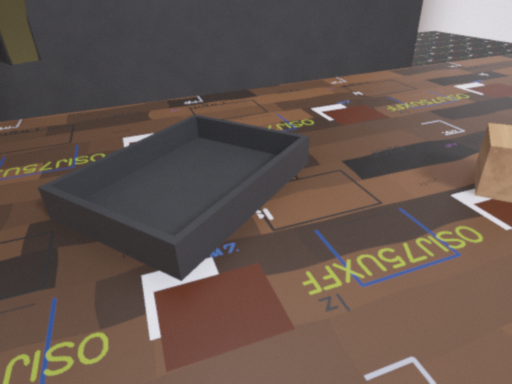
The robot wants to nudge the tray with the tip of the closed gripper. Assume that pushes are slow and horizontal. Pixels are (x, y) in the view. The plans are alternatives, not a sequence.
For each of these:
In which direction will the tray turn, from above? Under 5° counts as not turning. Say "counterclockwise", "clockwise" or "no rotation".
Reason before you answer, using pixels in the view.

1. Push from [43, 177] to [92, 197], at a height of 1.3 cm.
Center of mass: [191, 179]
Looking along the push, its line passes 4.8 cm right of the center of mass.
Pushing on the right turns it counterclockwise.
Answer: counterclockwise

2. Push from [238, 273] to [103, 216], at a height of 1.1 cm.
Center of mass: [191, 179]
Looking along the push, its line passes 5.5 cm left of the center of mass.
Pushing on the left turns it clockwise.
Answer: clockwise

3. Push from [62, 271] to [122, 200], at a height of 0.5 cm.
Center of mass: [191, 179]
Looking along the push, its line passes 3.1 cm left of the center of mass.
Pushing on the left turns it clockwise.
Answer: clockwise
